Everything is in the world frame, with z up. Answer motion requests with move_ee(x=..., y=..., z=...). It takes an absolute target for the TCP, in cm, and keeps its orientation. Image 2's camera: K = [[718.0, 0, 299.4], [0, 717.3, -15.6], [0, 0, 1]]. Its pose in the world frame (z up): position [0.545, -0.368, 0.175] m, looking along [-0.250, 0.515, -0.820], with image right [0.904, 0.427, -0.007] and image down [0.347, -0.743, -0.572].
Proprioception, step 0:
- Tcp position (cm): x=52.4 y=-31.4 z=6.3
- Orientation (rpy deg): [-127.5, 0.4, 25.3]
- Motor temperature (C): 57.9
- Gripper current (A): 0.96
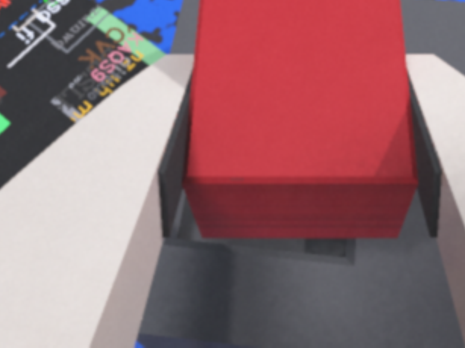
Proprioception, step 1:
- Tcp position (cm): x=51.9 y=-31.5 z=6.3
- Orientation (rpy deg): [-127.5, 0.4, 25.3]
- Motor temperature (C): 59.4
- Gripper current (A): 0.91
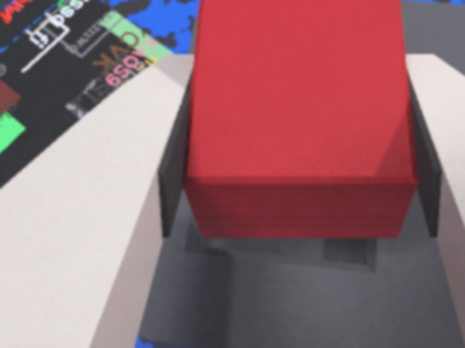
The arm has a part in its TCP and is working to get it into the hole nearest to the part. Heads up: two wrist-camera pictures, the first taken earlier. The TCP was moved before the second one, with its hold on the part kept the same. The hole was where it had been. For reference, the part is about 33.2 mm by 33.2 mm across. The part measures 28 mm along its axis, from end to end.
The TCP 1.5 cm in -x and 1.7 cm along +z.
move_ee(x=50.4, y=-31.5, z=8.0)
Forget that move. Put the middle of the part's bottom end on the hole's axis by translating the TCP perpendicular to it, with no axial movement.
move_ee(x=51.4, y=-31.1, z=6.3)
